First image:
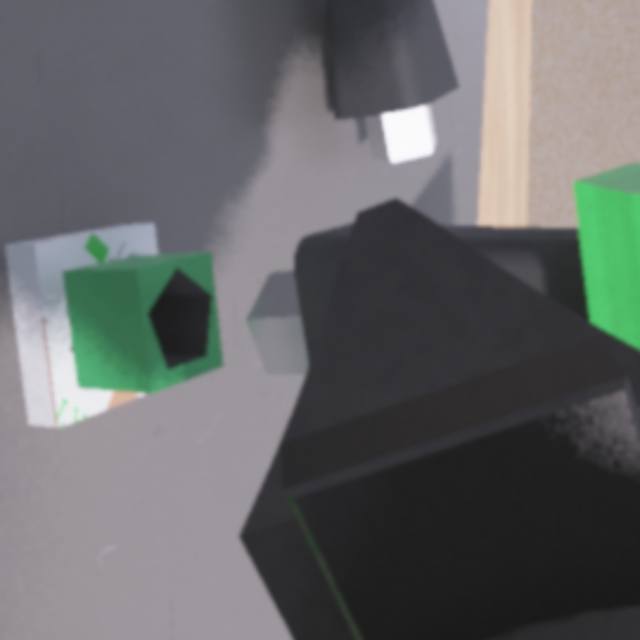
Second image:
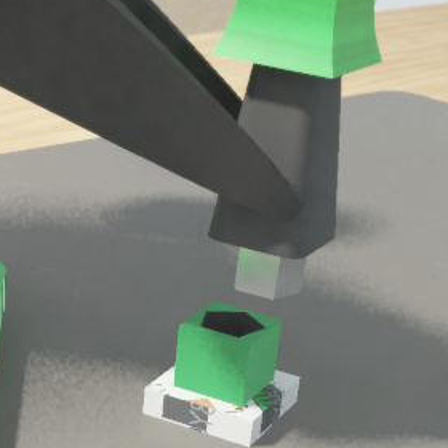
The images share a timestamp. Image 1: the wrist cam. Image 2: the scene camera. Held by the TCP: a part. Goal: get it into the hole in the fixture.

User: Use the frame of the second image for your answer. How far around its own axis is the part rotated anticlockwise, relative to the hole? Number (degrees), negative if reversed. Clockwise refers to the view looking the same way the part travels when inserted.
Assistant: 1
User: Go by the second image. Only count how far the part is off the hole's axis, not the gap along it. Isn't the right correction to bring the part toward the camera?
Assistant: No
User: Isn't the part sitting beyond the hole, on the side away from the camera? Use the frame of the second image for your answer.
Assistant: No
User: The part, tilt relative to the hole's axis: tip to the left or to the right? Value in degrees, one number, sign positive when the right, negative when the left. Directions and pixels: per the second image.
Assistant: -1
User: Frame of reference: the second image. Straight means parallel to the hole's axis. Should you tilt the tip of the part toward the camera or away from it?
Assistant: away
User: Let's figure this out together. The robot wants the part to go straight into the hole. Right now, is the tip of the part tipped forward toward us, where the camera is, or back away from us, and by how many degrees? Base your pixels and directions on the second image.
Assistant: Forward toward us, 3 degrees.
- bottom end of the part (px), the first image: (276, 325)
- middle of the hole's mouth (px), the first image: (182, 320)
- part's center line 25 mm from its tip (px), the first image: (402, 318)
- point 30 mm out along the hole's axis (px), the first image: (328, 321)
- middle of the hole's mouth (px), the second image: (231, 322)
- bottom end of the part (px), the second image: (264, 287)
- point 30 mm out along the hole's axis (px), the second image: (243, 217)
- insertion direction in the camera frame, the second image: [-0.10, 0.90, 0.42]
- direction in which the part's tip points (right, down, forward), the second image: [-0.12, 0.92, 0.37]
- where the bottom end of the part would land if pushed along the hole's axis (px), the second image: (258, 334)
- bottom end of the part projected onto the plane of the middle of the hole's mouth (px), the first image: (215, 324)
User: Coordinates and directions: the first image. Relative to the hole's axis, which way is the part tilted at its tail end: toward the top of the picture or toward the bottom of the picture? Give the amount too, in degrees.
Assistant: up, 3°
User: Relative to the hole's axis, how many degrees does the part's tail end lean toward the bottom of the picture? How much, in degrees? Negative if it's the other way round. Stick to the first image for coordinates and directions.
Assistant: -3
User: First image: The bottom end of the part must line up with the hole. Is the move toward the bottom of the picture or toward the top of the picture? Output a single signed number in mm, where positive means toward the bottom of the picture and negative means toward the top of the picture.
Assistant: -0.6
